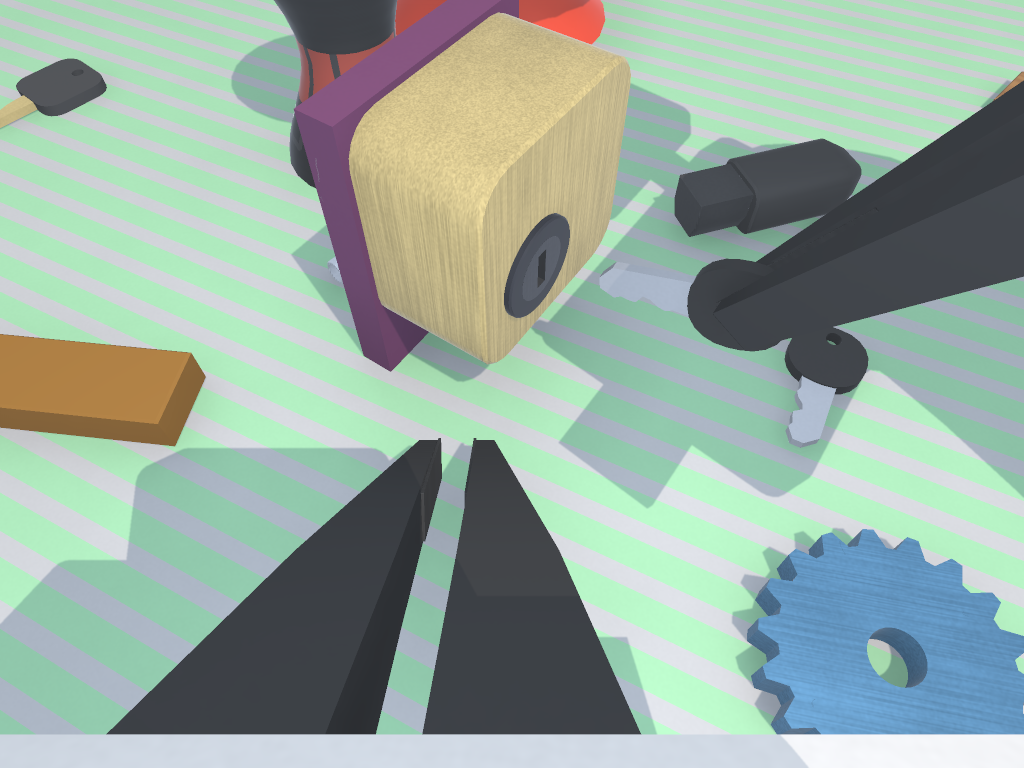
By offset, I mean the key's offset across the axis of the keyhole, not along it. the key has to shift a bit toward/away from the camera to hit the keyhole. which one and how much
toward, 1.3 mm

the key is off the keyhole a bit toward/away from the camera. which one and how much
away, 1.3 mm

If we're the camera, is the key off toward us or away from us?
away from us

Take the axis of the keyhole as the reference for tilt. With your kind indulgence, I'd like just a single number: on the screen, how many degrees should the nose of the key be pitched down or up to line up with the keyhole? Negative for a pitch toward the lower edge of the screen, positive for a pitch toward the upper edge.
+14°

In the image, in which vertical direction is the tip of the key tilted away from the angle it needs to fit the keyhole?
Down

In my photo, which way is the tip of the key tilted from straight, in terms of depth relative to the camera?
Away from the camera

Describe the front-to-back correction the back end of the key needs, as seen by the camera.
Leaning away from the camera

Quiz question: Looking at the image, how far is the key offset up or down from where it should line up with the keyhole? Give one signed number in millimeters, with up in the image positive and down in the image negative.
+3.4 mm

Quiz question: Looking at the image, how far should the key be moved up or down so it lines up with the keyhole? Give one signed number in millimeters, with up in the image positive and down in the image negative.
-3.4 mm

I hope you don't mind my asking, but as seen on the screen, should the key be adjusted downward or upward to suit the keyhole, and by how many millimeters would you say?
Downward, 3.4 mm

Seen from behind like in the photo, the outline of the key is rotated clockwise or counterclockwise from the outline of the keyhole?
clockwise

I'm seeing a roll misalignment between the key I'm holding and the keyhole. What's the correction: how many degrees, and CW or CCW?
5° CCW
